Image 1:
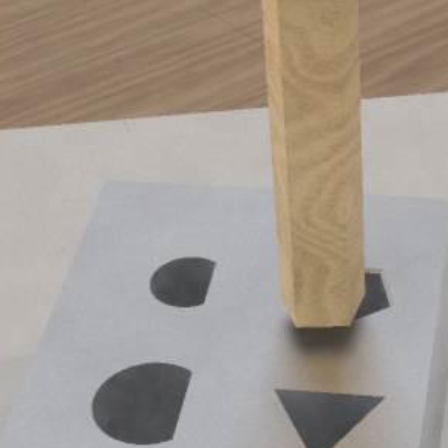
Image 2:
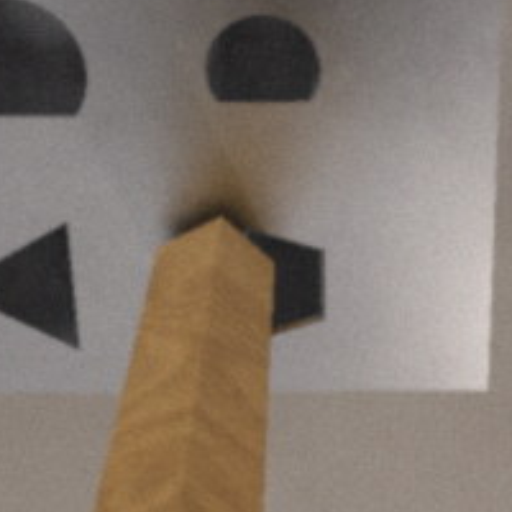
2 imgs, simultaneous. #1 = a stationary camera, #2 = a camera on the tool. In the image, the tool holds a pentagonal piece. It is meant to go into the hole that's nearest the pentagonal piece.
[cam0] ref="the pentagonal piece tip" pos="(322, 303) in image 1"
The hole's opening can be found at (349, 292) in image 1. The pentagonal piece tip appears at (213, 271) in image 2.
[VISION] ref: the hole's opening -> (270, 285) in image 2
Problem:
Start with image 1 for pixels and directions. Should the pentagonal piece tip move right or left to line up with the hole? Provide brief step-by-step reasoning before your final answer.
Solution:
Tip at (322, 303), hole at (349, 292)
Gap along the axis ≈ 4.1 mm
Pushed straight in, it lands at (323, 316)
Its miss has a component of 27.2 px left
Scale that way ≈ 4.31 px/mm
Offset = 27.2 / 4.31 = 6.3 mm
=> right

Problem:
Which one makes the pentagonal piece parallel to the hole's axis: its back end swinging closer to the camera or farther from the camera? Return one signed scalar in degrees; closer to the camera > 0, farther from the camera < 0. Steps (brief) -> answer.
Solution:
Tip at (322, 303)
50 mm back along its center line: (314, 118)
If it were straight, that would be at (313, 123)
The difference has a component of 4.4 px farther from the camera
At about 2.72 px/mm, that's 4.4 / 2.72 = 1.6 mm
Its back end leans asin(1.6 / 50) = 2° that way, so its tip points closer to the camera
=> 2

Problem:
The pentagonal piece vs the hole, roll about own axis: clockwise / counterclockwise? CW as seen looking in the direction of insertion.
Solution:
clockwise

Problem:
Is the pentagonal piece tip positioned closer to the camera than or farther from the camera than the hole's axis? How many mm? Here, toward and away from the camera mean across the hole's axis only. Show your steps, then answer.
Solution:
Image 1: tip at (322, 303), hole at (349, 292)
Image 2: tip at (213, 271), hole at (270, 285)
Let g be the gap along the axis, d the offset away from image 1's camera, and s the offset to the right in image 1
s ≈ -6.3 mm
In image 1 it looks -2.3 mm out along the axis: 0.76 g + 0.65 d + 0.01 s = -2.3
In image 2 it looks -9.7 mm across the axis (right is positive): 0.95 d + 0.3 s = -9.7
Solving: g = 4.1 mm, d = -8.2 mm
=> closer, 8.2 mm
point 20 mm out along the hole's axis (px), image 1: (347, 225)
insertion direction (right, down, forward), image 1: [0.04, 0.77, 0.64]
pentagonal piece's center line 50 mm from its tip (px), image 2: (188, 449)
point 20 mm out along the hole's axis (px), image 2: (263, 346)
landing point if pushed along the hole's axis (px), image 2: (216, 260)

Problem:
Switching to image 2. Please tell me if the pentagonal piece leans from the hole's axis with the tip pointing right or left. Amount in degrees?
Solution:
left, 2°
